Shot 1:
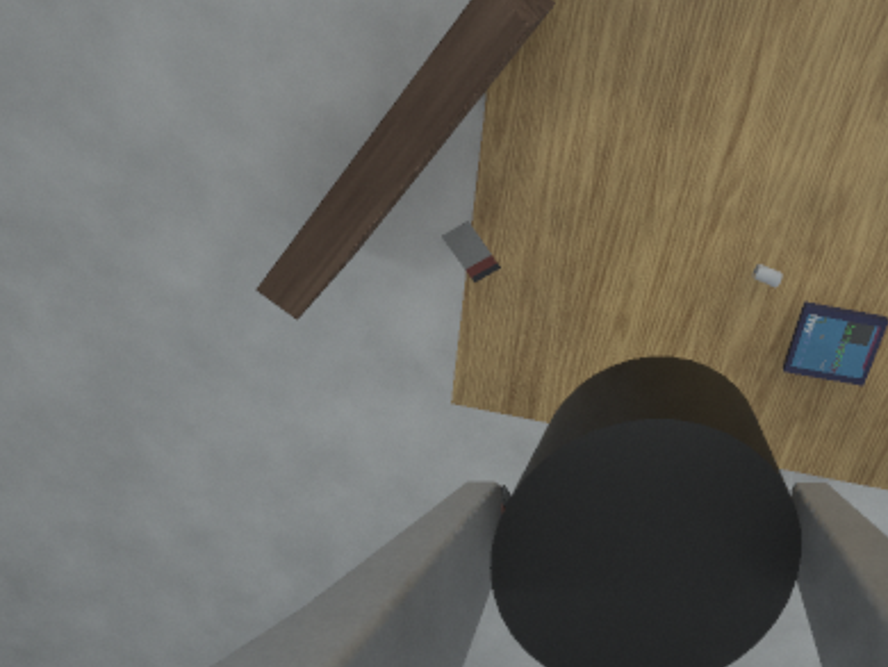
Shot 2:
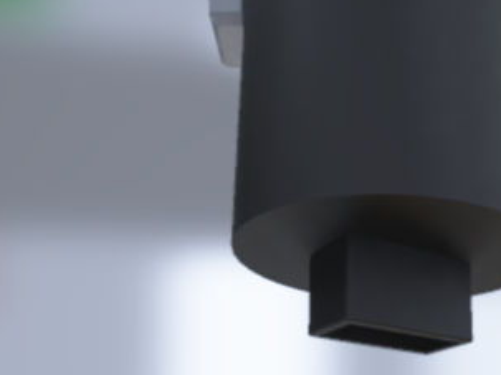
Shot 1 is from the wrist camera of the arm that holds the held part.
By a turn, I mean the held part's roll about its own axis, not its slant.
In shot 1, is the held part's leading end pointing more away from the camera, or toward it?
Away
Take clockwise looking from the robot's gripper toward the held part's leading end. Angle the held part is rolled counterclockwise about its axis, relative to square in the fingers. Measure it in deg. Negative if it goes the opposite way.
31.3
